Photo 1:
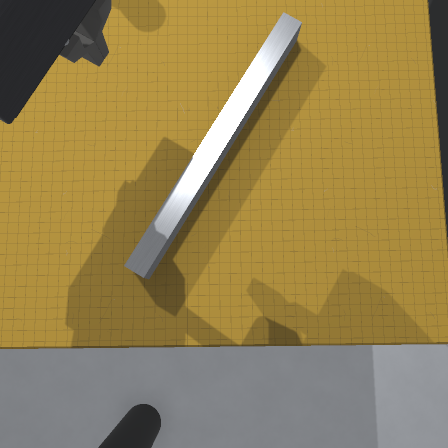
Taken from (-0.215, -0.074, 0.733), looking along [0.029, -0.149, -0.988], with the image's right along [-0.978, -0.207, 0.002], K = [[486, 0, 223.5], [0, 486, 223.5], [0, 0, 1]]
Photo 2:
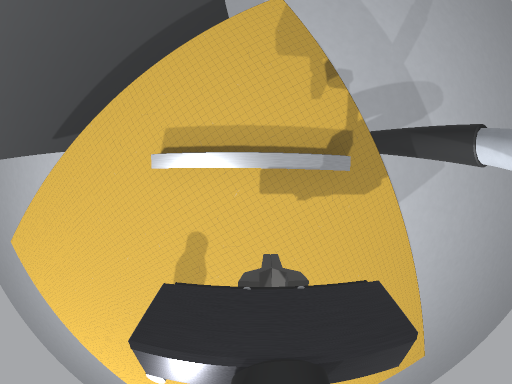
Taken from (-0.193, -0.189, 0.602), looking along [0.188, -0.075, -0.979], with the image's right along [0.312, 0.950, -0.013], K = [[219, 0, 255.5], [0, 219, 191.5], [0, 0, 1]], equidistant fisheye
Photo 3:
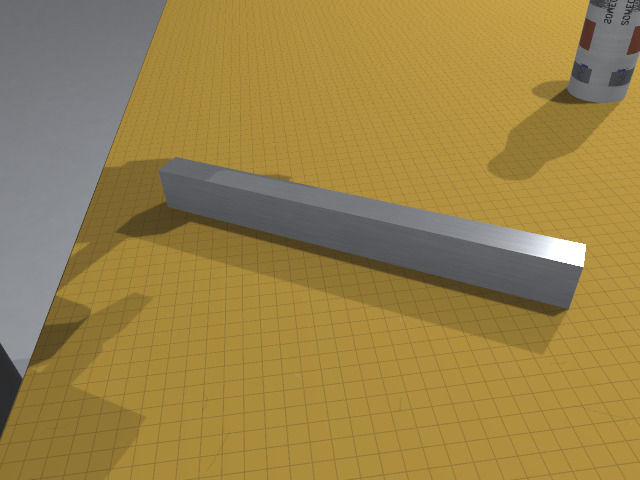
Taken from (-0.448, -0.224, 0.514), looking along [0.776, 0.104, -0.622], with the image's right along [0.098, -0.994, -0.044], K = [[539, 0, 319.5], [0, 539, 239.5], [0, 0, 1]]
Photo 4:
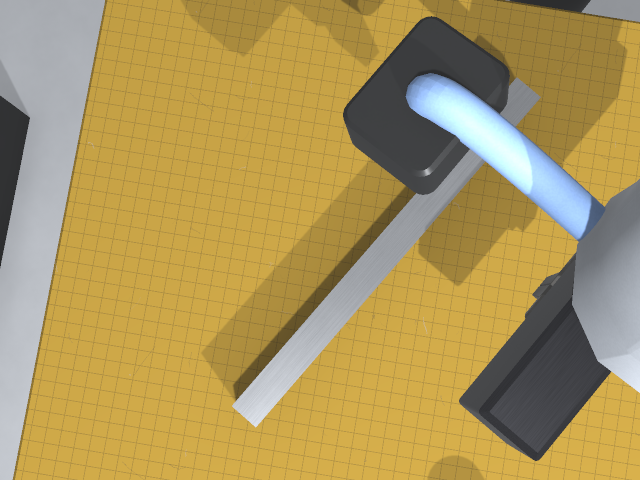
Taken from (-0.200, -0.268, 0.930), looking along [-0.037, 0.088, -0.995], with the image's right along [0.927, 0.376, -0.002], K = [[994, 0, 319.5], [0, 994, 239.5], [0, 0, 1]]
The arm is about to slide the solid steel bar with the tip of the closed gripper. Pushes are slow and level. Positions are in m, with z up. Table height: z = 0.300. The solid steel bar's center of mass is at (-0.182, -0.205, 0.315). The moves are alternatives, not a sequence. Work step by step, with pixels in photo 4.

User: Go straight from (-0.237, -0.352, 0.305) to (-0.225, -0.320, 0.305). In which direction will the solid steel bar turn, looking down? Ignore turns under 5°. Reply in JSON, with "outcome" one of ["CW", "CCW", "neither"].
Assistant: Center of mass: (386, 251)
Path: (215, 437) to (253, 397)
The line of the push goes through the center of mass.
That leaves almost no lever to turn it.
Answer: {"outcome": "neither"}

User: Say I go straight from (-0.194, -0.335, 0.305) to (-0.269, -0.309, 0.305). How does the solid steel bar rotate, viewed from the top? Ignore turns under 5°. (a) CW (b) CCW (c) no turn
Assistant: Center of mass: (386, 251)
Path: (290, 438) to (194, 354)
Looking along the push, its line passes 0.126 m left of the center of mass.
Pushing on the left turns it clockwise.
Answer: a

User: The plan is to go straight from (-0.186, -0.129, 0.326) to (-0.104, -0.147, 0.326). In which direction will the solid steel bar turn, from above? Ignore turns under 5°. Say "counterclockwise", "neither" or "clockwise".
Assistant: Center of mass: (386, 251)
Path: (427, 133) to (540, 209)
Looking along the push, its line passes 0.073 m left of the center of mass.
Pushing on the left turns it clockwise.
Answer: clockwise

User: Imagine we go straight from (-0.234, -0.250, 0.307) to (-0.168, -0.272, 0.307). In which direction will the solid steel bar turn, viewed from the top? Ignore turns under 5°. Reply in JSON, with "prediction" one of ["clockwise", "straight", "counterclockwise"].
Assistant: Center of mass: (386, 251)
Path: (282, 287) to (367, 360)
Looking along the push, its line passes 0.059 m right of the center of mass.
Pushing on the right turns it counterclockwise.
Answer: {"prediction": "counterclockwise"}

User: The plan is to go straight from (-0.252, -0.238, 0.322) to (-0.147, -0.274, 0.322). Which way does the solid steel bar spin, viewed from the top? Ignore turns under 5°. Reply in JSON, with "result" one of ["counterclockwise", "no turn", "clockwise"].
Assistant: Center of mass: (386, 251)
Path: (261, 257) to (399, 376)
Looking along the push, its line passes 0.054 m right of the center of mass.
Pushing on the right turns it counterclockwise.
Answer: {"result": "counterclockwise"}

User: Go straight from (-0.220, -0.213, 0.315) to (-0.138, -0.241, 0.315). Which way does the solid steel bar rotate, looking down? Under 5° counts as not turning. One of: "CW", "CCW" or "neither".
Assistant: Center of mass: (386, 251)
Path: (325, 239) to (431, 331)
Looking along the push, its line passes 0.019 m right of the center of mass.
Pushing on the right turns it counterclockwise.
Answer: CCW
